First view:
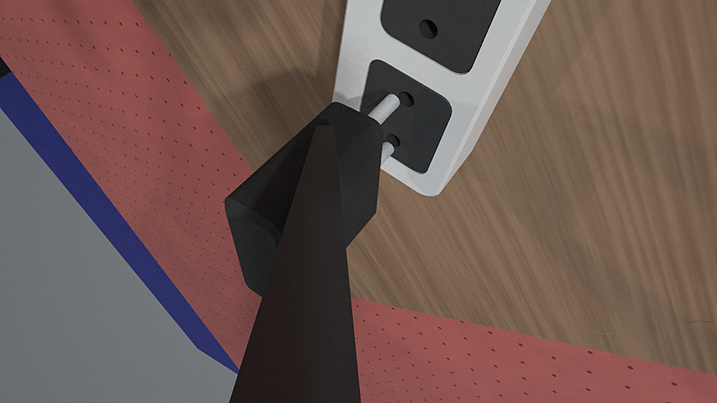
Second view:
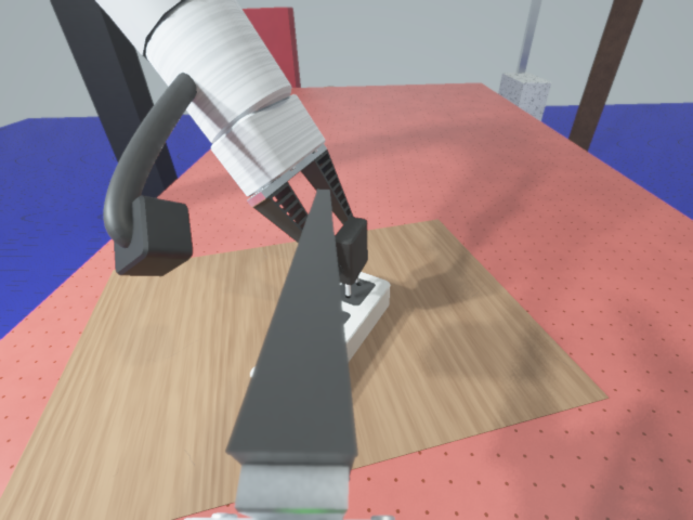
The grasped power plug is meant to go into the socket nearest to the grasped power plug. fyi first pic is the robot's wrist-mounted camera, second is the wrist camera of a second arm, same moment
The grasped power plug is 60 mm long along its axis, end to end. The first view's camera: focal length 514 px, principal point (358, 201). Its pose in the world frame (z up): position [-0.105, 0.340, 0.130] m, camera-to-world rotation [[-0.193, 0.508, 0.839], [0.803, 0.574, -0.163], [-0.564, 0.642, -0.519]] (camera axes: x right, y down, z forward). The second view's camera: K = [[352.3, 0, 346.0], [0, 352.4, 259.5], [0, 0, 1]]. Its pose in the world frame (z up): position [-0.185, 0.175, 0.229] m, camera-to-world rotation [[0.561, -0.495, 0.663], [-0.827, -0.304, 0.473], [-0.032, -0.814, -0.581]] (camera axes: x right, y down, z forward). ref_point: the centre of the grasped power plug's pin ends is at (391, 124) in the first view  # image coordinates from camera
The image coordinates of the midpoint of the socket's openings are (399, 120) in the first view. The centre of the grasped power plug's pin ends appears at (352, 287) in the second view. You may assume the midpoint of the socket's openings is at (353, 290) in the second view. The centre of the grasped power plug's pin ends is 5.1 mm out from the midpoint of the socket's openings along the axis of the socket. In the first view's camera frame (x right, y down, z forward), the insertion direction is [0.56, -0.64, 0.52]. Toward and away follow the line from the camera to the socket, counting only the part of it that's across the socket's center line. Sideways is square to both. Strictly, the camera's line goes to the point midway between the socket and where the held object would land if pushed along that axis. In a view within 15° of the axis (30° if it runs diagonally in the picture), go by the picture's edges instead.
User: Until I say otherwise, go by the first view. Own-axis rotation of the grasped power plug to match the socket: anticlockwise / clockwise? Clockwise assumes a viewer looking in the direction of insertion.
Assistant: clockwise

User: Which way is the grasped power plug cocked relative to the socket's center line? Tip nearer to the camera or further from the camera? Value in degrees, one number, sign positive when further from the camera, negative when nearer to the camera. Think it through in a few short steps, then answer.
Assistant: Tip at (391, 124)
50 mm back along its center line: (285, 235)
If it were straight, that would be at (285, 236)
The difference has a component of 1.2 px nearer to the camera
At about 1.58 px/mm, that's 1.2 / 1.58 = 0.8 mm
Its rear end leans asin(0.8 / 50) = 1° that way, so its tip points further from the camera
Answer: 1

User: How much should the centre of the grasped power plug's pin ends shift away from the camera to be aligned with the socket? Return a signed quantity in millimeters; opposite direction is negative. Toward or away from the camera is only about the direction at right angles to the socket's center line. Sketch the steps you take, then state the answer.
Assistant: The first view: tip at (391, 124), socket at (399, 120)
The second view: tip at (352, 287), socket at (353, 290)
Let g be the gap along the axis, d the offset away from the first view's camera, and s the offset to the right in the first view
s ≈ -1.1 mm
In the first view it looks 2.4 mm out along the axis: 0.76 g + 0.65 d = 2.4
In the second view it looks -1.0 mm across the axis (right is positive): 0.75 d - 0.66 s = -1.0
Solving: g = 5.1 mm, d = -2.3 mm
Answer: 2.3
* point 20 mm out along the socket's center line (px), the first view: (363, 159)
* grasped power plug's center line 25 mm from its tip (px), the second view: (351, 264)
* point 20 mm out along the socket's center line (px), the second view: (353, 272)
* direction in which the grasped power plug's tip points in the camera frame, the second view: [0.04, 0.81, 0.59]
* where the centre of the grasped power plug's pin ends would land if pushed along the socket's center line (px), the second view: (352, 291)
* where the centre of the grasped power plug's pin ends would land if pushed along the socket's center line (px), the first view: (400, 114)
